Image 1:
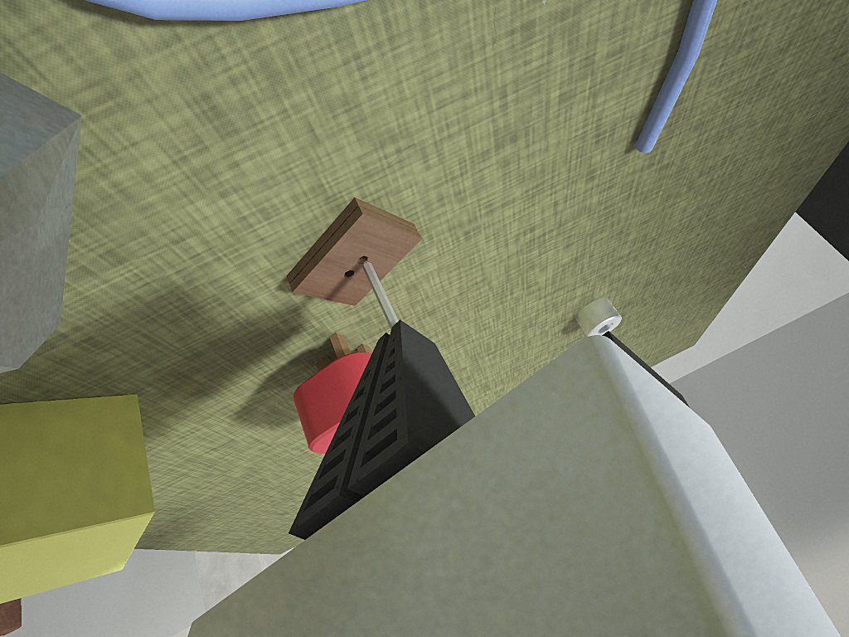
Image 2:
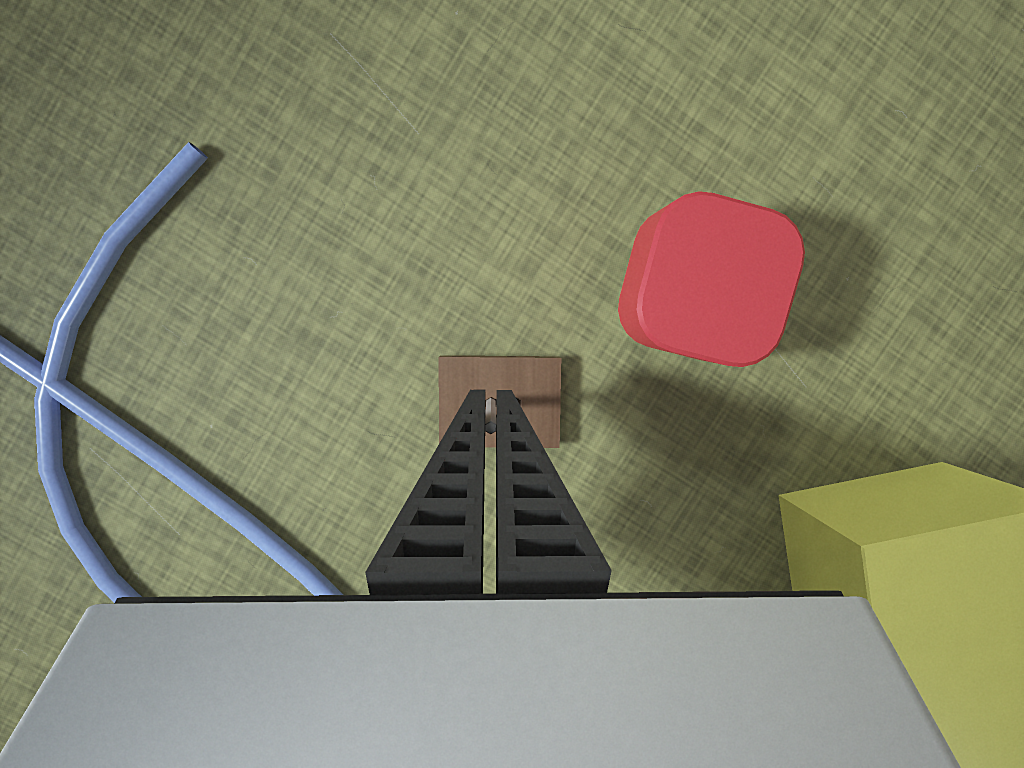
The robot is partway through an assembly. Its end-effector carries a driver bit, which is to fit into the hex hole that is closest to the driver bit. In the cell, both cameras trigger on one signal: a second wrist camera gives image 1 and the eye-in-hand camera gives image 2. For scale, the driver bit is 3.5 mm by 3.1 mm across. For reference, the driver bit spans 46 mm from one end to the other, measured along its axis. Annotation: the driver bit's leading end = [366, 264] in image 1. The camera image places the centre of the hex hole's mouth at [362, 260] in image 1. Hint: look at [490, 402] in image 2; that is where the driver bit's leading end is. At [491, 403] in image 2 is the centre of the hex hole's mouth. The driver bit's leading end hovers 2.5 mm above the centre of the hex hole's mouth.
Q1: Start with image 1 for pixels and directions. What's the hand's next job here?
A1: It's lined up and straight, so slide it straight in.
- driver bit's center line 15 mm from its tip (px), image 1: [381, 296]
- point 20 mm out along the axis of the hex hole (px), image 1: [382, 302]
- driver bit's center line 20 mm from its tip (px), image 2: [490, 412]
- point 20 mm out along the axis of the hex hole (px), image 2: [491, 412]
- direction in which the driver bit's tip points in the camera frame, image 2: [-0.05, -0.10, 0.99]
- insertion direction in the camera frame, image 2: [-0.05, -0.10, 0.99]
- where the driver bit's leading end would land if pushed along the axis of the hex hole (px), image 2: [490, 401]
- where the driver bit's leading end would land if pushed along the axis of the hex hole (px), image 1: [364, 259]

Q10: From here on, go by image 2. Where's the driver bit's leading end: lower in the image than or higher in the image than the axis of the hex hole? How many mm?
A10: higher, 1 mm
